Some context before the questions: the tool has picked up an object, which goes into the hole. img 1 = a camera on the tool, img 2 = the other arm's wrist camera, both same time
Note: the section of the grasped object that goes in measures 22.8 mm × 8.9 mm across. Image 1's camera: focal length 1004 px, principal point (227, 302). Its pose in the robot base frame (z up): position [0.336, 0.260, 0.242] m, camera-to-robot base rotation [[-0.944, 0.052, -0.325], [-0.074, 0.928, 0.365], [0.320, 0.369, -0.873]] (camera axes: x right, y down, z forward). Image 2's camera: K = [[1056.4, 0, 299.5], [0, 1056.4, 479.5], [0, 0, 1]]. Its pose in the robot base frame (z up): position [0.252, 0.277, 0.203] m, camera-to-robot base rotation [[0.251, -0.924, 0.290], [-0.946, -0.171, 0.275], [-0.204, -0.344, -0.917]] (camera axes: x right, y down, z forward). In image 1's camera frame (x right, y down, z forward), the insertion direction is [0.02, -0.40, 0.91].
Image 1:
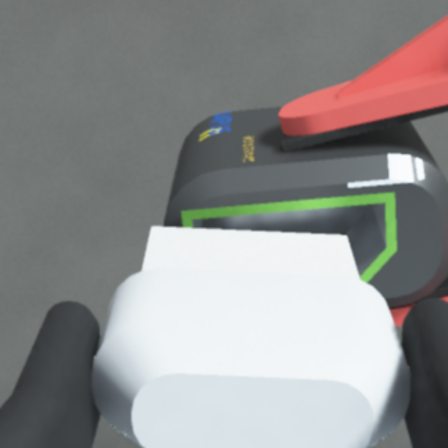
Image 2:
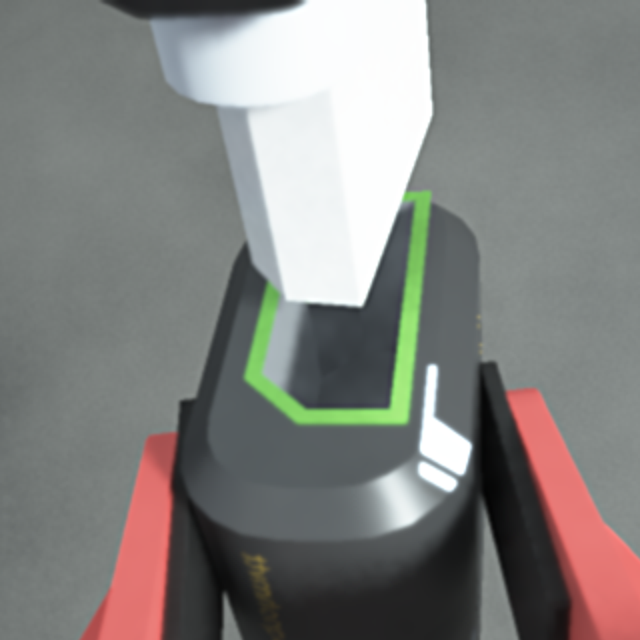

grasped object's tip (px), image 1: (247, 265)
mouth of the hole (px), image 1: (290, 247)
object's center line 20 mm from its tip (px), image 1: (249, 338)
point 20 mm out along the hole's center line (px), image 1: (298, 315)
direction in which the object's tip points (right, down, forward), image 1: [0.00, -0.40, 0.92]
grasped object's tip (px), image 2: (341, 201)
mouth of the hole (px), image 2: (341, 297)
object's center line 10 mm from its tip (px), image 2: (324, 79)
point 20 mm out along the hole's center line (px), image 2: (302, 45)
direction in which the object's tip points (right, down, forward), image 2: [0.15, 0.63, 0.76]
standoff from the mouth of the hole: 5 mm
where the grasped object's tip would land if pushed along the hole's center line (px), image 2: (348, 251)
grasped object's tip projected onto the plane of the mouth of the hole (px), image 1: (247, 251)

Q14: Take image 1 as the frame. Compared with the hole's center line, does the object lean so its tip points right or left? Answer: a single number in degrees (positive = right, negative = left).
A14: -1

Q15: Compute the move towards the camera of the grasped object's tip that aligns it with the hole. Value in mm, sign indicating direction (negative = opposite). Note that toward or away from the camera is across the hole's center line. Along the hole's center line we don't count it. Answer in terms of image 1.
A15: 0

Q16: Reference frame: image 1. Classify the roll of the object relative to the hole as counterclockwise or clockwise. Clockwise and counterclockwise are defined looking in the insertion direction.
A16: clockwise

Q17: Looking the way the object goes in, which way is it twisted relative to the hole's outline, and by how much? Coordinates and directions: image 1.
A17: Clockwise, 8°

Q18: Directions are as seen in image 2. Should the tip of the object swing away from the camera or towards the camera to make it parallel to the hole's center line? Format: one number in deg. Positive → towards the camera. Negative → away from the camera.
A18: 1
